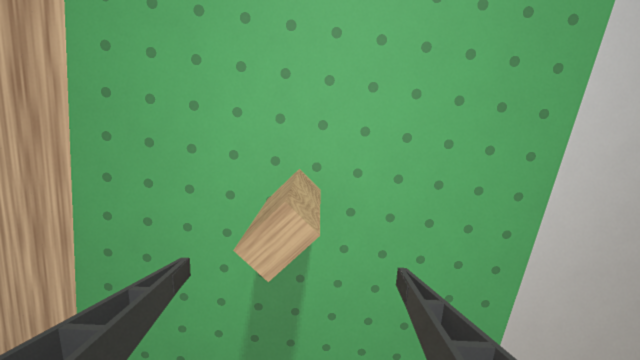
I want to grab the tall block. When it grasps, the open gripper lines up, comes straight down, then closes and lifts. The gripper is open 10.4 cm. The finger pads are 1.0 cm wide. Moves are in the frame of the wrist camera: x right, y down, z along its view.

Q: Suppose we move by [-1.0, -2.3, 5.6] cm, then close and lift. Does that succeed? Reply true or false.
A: true
